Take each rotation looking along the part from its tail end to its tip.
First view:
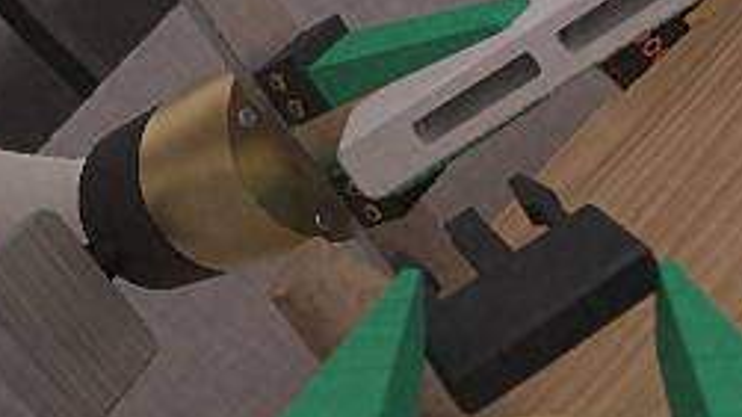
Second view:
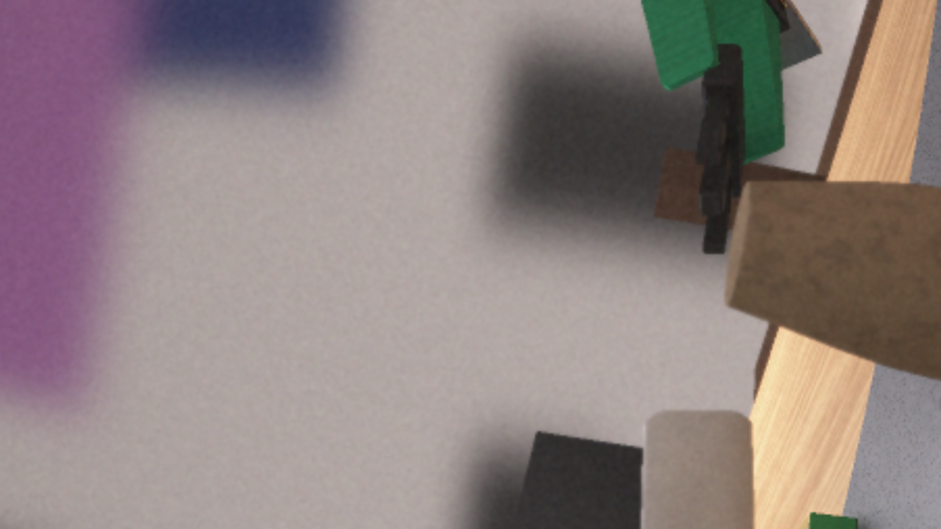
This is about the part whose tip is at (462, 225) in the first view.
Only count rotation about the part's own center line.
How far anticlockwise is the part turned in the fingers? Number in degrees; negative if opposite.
27
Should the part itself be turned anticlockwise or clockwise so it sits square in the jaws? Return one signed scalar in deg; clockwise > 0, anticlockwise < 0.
27
